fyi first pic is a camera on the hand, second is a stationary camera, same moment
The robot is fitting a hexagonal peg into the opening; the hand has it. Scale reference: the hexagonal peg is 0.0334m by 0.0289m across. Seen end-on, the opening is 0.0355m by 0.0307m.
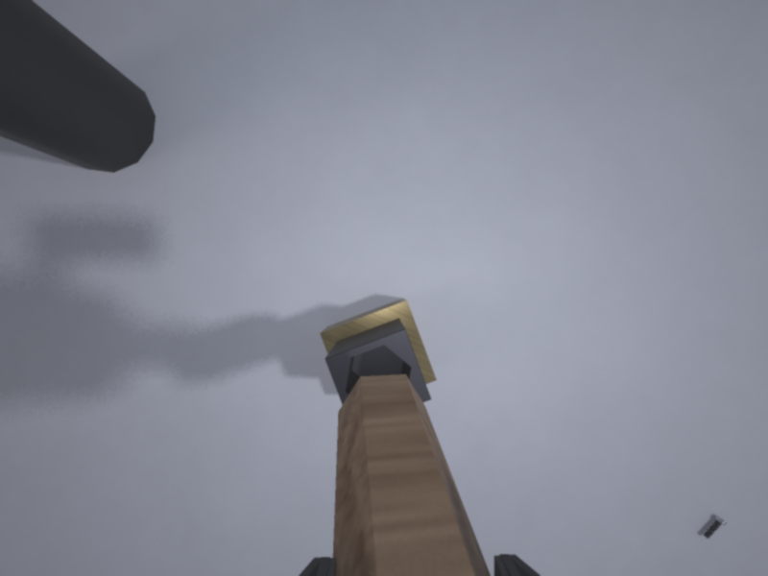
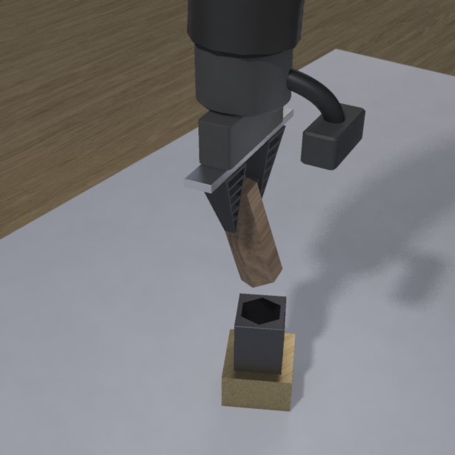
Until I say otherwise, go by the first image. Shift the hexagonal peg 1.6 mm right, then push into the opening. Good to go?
No. That move goes the wrong way. Swing the hexagonal peg's back end 6 degrees left and 15 degrees to the near side, pivoting on its tip. Roll it 21 degrees counterclockwise, as seen from its back end. Move the hexagonal peg 1.6 mm left. Then slide it straight in.
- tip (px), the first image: (382, 408)
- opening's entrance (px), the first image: (378, 379)
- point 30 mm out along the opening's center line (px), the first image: (378, 403)
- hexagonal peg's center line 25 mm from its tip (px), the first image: (392, 463)
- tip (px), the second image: (261, 274)
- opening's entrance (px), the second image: (260, 310)
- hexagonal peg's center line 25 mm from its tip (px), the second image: (253, 248)
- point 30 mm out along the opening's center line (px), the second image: (261, 280)
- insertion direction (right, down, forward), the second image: [0.00, 0.85, 0.53]
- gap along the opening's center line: 37.0 mm
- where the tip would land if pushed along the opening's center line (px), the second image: (260, 312)
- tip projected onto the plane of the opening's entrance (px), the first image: (381, 378)
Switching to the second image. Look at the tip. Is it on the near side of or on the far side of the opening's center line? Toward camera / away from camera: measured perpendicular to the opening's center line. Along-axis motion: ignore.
near side
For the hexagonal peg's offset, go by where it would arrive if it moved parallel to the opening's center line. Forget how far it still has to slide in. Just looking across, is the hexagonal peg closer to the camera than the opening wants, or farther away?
closer
